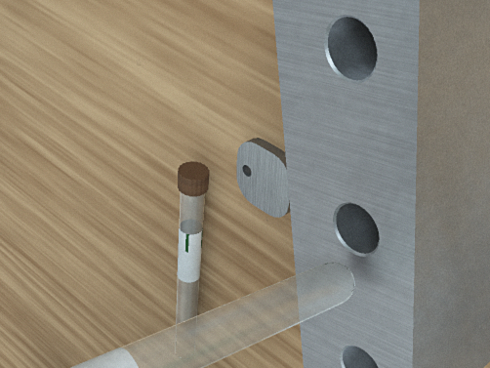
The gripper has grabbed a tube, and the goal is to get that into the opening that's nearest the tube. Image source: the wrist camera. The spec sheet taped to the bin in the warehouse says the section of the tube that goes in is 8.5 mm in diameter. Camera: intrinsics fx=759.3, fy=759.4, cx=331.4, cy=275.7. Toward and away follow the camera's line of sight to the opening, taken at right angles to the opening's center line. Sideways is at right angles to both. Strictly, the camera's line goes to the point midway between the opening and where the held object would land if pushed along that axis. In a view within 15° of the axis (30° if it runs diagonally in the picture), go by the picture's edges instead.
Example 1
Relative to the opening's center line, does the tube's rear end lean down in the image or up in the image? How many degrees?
Up, 9°
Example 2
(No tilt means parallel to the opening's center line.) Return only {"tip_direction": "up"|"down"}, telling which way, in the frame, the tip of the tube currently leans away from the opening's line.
{"tip_direction": "down"}
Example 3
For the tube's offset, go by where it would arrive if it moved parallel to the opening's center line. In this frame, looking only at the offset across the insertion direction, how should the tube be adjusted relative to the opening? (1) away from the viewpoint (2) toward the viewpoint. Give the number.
2
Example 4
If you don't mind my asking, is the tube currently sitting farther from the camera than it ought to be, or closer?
farther
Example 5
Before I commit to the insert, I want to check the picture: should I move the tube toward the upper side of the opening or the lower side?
Move it toward the upper side in the picture.
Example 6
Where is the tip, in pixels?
(348, 276)
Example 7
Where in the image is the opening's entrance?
(355, 229)
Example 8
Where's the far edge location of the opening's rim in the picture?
(341, 240)
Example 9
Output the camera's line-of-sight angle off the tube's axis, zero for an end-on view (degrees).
51°
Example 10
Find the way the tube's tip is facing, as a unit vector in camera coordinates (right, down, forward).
[0.73, -0.31, 0.61]
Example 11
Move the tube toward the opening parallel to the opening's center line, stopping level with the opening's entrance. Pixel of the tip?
(354, 272)
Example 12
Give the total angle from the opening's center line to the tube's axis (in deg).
9°
